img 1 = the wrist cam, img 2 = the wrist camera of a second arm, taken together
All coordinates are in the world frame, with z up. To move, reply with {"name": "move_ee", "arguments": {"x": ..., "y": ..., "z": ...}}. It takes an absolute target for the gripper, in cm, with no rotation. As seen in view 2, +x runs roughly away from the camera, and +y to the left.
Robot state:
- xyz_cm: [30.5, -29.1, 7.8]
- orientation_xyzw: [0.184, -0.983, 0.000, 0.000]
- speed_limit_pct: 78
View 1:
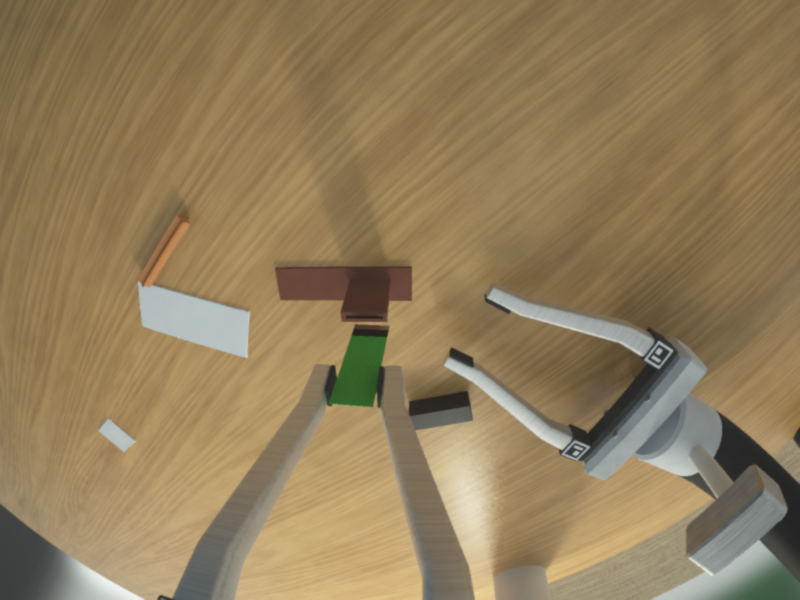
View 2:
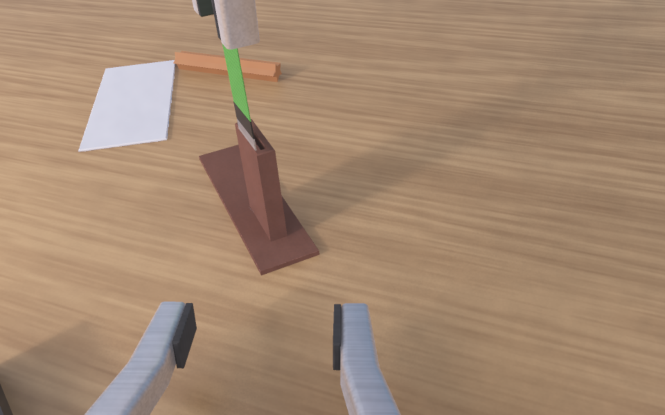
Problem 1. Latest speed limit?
78%
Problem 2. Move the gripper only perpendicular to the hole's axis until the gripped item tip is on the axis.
{"name": "move_ee", "arguments": {"x": 31.0, "y": -29.3, "z": 7.8}}
